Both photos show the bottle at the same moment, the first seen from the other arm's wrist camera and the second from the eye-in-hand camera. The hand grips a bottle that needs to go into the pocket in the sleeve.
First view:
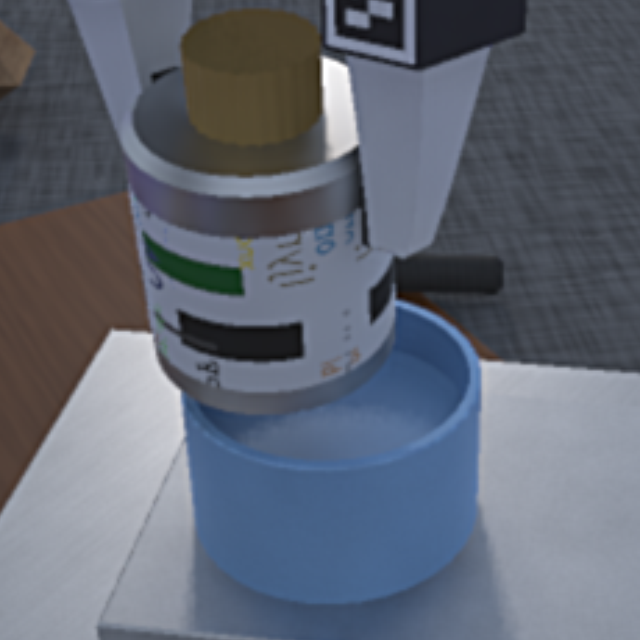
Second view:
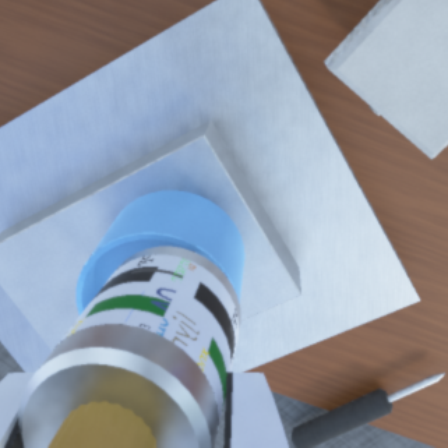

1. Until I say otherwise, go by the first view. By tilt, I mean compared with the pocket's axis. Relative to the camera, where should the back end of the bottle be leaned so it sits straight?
Away from the camera
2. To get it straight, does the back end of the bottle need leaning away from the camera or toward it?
Away from the camera
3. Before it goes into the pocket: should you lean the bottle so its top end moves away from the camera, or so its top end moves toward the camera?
away
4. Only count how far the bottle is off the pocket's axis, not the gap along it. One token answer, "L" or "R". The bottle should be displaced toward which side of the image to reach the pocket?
R
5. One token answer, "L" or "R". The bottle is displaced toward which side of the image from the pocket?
L
